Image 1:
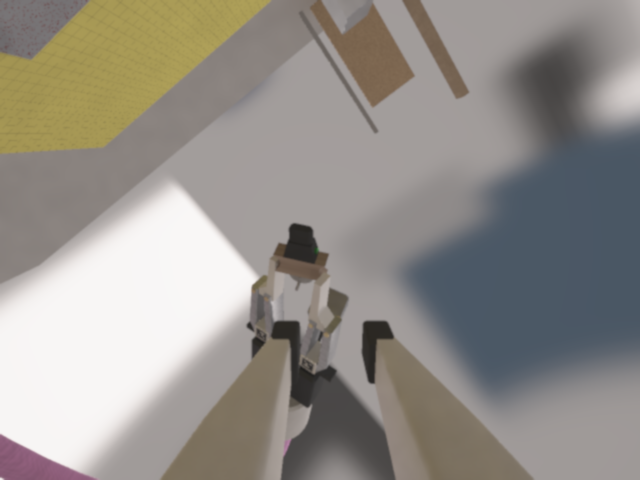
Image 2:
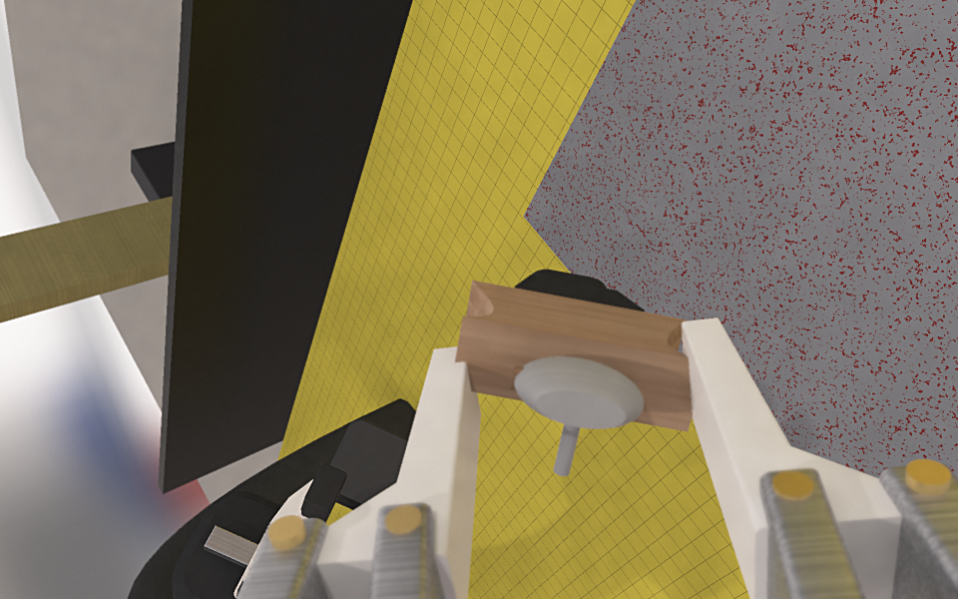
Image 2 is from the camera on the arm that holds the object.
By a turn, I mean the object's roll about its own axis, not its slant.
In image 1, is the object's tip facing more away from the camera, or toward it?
Toward
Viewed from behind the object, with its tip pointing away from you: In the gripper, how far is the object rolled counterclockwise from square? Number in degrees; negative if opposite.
-18.1
